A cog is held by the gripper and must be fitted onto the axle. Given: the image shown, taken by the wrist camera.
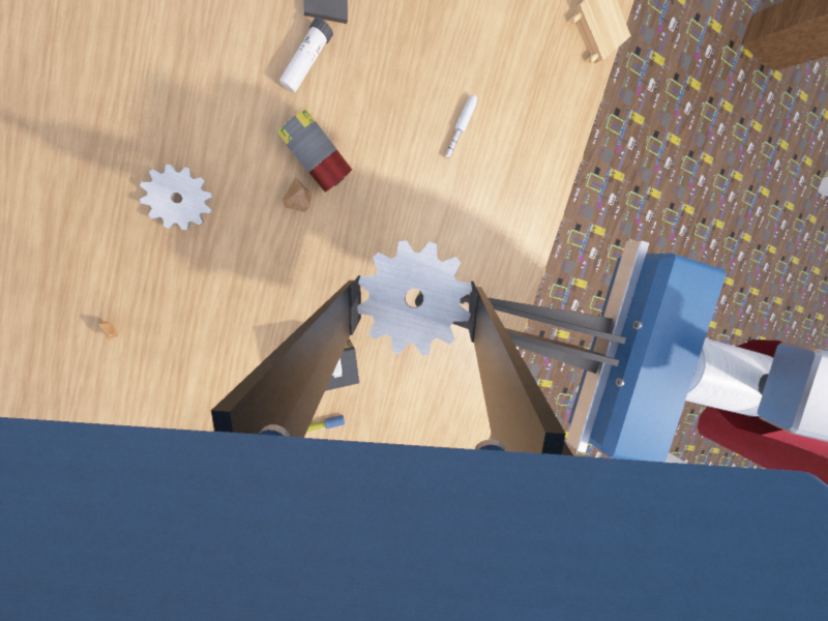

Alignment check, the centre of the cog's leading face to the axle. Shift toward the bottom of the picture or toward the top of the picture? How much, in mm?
down, 2.4 mm
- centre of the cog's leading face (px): x=414, y=297
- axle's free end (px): x=421, y=301
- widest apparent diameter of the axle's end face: 11 px
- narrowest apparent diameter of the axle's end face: 10 px
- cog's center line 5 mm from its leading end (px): x=414, y=298
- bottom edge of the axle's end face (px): x=421, y=307
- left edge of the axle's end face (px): x=416, y=301
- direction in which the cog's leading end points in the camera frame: [0.04, -0.06, 1.00]
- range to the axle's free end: 18.7 cm

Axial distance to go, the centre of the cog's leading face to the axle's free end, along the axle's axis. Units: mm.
Unclear from nearly end-on: about 3 to 23 mm. A look from the side would settle it.
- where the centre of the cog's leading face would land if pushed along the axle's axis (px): x=415, y=297
